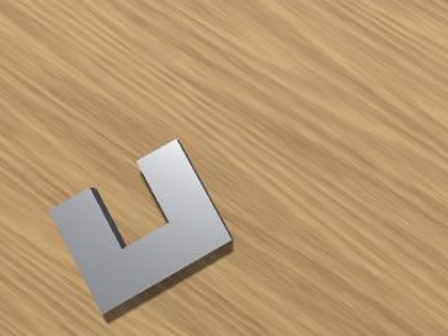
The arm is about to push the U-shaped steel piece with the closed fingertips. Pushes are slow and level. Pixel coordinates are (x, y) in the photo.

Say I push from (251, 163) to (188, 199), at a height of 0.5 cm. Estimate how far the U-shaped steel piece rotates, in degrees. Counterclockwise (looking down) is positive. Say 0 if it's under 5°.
0
